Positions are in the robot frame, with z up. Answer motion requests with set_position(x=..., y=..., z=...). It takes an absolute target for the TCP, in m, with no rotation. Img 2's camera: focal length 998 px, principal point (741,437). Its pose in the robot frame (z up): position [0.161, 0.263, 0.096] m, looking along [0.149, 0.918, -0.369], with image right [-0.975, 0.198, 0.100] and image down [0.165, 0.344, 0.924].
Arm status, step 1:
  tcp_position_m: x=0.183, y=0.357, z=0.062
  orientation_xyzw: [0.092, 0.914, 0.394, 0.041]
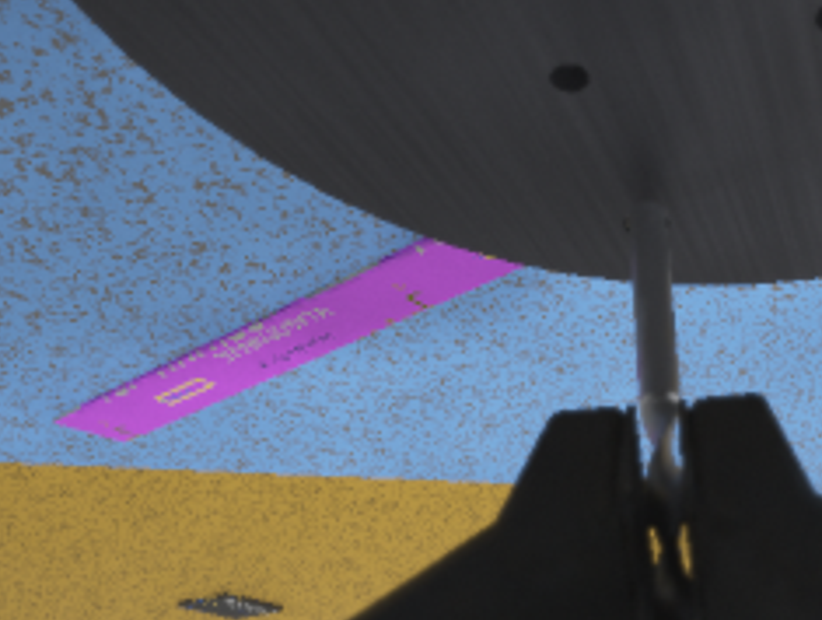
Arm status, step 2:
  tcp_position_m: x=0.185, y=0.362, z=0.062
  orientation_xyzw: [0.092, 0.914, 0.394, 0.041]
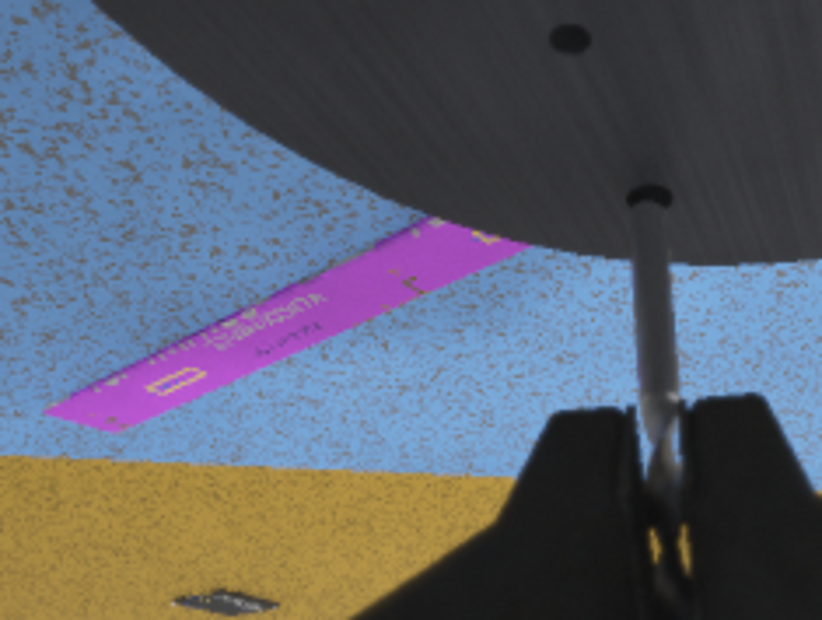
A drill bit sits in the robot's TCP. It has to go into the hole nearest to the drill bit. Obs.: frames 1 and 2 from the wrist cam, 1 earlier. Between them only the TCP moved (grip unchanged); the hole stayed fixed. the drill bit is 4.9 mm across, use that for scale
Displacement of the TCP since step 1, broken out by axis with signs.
x=0.002, y=0.005, z=0.000
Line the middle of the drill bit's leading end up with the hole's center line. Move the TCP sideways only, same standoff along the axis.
set_position(x=0.184, y=0.362, z=0.062)
